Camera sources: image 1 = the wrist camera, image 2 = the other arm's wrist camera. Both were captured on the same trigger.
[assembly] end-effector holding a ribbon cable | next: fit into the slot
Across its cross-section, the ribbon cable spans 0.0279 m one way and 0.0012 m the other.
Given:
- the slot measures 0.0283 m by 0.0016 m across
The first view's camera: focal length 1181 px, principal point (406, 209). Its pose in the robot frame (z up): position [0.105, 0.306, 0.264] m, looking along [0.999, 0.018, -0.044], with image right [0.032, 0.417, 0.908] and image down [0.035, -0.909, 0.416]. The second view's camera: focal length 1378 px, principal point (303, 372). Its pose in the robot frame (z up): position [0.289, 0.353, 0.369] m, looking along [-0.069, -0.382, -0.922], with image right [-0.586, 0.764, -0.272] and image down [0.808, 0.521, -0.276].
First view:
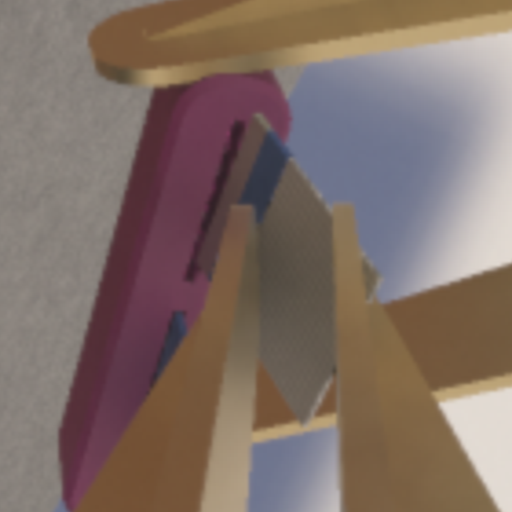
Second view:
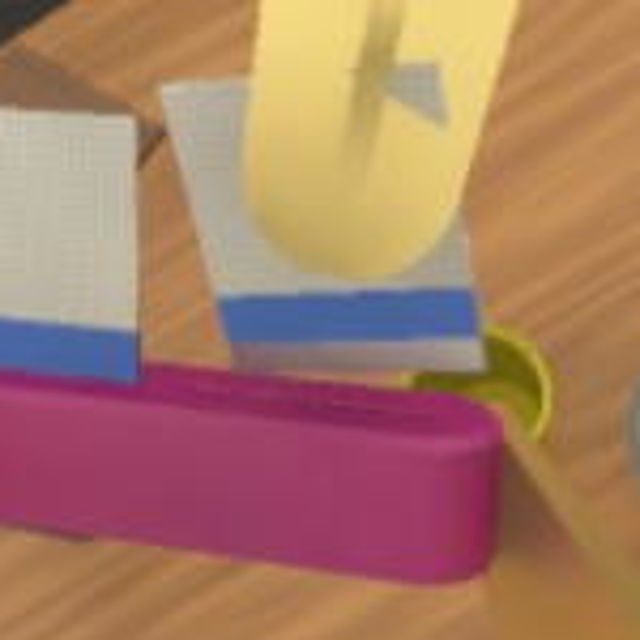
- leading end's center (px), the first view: (227, 190)
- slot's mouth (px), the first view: (213, 204)
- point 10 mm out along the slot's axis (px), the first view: (225, 241)
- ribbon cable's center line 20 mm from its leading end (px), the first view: (291, 284)
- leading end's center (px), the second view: (357, 369)
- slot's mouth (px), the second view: (311, 401)
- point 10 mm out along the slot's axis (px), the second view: (313, 313)
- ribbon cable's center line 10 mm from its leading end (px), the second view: (340, 290)
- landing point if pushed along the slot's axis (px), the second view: (356, 406)
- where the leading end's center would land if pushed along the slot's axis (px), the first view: (222, 175)
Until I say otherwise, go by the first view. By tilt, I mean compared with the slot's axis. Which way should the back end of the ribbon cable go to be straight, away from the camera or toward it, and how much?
Toward the camera, 15.9 degrees.
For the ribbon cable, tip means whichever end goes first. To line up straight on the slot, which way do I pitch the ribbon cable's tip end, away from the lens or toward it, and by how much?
Away from the lens, 15.9°
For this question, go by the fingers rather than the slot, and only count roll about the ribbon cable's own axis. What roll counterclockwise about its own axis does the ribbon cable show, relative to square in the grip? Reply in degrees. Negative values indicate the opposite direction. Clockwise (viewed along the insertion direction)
-24.0
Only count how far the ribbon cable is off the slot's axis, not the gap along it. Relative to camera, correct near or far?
Far
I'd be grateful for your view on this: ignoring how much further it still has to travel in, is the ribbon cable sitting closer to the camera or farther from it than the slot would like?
closer
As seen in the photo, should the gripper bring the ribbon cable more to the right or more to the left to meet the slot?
It should bring it more to the left.
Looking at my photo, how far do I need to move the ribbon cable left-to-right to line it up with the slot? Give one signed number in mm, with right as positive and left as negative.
-2.5 mm
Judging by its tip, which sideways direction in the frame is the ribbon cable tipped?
Left
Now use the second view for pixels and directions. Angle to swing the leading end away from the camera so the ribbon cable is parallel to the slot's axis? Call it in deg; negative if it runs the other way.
-16.1
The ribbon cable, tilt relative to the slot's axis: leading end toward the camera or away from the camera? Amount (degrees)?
16.1° away
